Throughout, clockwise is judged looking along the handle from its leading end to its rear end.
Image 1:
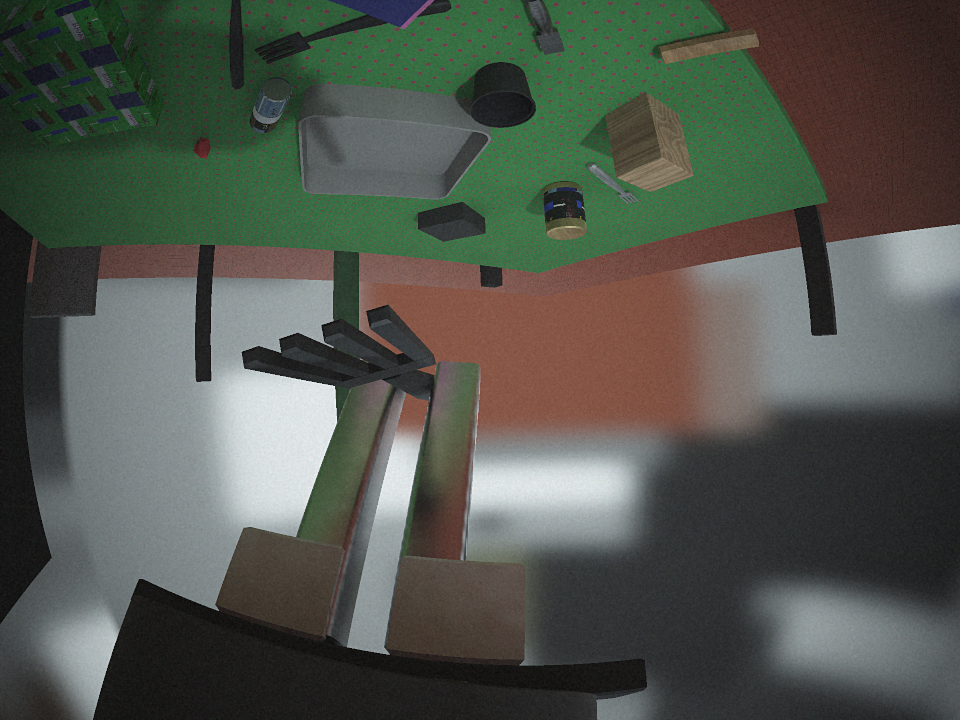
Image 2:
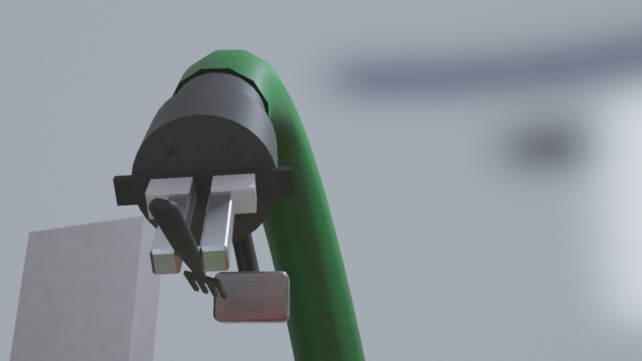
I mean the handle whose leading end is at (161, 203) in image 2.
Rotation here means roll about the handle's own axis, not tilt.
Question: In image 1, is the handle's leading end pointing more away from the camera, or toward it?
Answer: Away

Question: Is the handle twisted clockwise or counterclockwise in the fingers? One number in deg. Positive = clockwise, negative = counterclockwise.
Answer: 19
